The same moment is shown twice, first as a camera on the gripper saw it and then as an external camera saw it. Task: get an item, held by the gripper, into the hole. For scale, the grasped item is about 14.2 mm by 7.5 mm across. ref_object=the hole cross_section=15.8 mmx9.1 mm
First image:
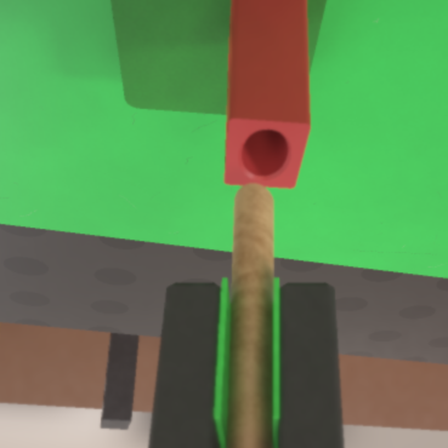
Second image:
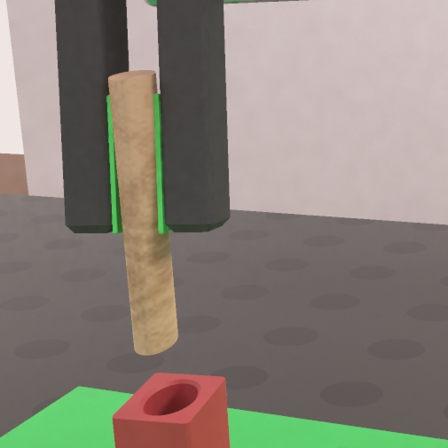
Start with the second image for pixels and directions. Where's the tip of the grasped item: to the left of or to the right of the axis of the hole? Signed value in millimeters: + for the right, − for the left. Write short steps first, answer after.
Tip at (156, 341), hole at (170, 396)
Gap along the axis ≈ 11.0 mm
Pushed straight in, it lands at (161, 395)
Its miss has a component of 9.5 px to the left
Scale that way ≈ 5.34 px/mm
Offset = 9.5 / 5.34 = 1.8 mm
Answer: -1.8
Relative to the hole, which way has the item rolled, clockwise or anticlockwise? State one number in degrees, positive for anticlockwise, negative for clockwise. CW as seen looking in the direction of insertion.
7
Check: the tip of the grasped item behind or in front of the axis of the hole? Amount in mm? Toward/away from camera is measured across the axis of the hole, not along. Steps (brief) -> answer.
The second image: tip at (156, 341), hole at (170, 396)
The first image: tip at (254, 204), hole at (264, 156)
Let g be the gap along the axis, d the offset away from the second image's camera, and s the offset to the right in the second image
s ≈ -1.8 mm
In the second image it looks 10.5 mm out along the axis: 0.92 g + 0.39 d = 10.5
In the first image it looks 8.8 mm out along the axis: 0.81 g - 0.55 d - 0.18 s = 8.8
Solving: g = 11.0 mm, d = 0.9 mm
Answer: Behind, 0.9 mm
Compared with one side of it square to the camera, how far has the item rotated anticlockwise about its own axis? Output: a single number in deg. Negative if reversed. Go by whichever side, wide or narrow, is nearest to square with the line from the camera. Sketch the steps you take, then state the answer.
Across its tip, its midline runs from (137, 341) to (175, 341)
Square to the camera, that would run from (136, 343) to (176, 339)
So it's rolled about 17° clockwise
Answer: -17
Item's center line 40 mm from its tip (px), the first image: (250, 414)
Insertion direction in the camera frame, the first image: [0.00, -0.91, 0.41]
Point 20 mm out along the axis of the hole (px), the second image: (162, 296)
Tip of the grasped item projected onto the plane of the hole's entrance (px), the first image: (254, 155)
